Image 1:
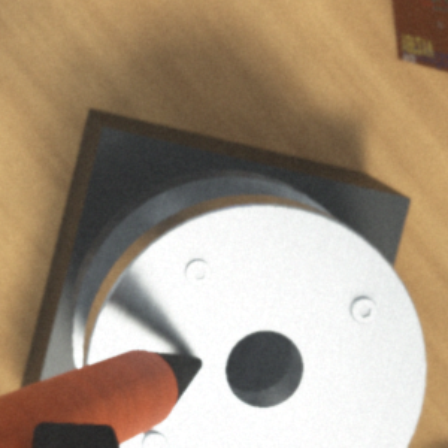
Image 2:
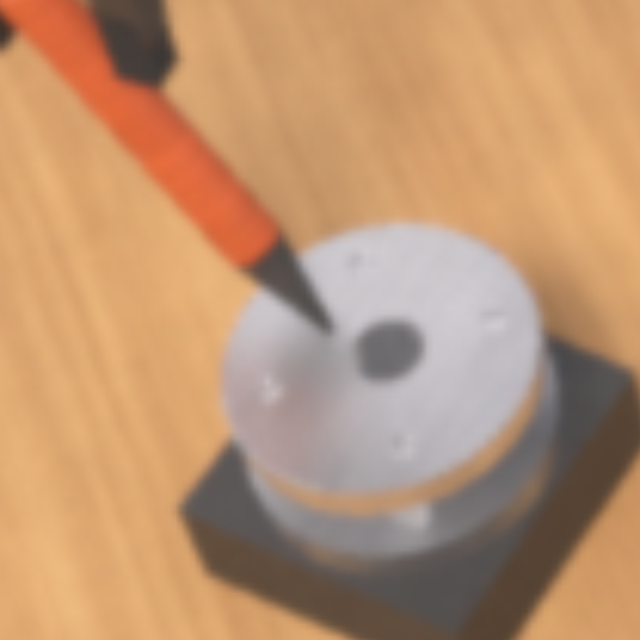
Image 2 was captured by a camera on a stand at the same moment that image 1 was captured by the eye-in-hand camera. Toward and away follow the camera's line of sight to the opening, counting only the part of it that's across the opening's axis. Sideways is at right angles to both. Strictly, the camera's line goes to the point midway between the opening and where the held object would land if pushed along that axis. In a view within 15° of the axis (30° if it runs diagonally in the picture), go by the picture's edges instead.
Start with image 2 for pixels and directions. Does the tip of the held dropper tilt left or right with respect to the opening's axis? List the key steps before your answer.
Tip at [331, 330]
50 mm back along its center line: [153, 130]
If it were straight, that would be at [273, 168]
The difference has a component of 103.1 px left
At about 6.42 px/mm, that's 103.1 / 6.42 = 16.1 mm
Its tail end leans asin(16.1 / 50) = 19° that way, so its tip points right
So: Right

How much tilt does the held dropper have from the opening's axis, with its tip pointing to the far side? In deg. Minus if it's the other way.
-27

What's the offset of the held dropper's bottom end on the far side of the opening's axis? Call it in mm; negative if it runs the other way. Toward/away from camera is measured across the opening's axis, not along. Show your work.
Image 2: tip at [331, 330], opening at [388, 350]
Image 1: tip at [197, 363], opening at [264, 369]
Let g be the gap along the axis, d the offset away from image 2's camera, and s the offset to the right in image 2
s ≈ -7.7 mm
In image 2 it looks 6.5 mm out along the axis: 0.55 g + 0.83 d + 0.01 s = 6.5
In image 1 it looks -6.3 mm out along the axis: 0.41 g - 0.91 d - 0.03 s = -6.3
Solving: g = 0.7 mm, d = 7.5 mm
So: 7.5

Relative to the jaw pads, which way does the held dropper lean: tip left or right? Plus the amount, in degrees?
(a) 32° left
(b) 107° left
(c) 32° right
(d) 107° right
c

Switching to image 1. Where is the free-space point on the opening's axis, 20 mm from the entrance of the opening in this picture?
[300, 420]

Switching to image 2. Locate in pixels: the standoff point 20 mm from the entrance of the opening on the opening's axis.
[367, 288]

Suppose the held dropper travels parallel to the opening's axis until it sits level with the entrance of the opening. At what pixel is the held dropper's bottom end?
[332, 333]

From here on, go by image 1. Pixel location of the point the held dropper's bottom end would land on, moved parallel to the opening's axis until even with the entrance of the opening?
[197, 361]

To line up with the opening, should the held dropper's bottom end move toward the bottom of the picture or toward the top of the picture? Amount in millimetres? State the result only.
1.4 mm down

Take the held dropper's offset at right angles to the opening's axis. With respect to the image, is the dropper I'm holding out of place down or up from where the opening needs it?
up
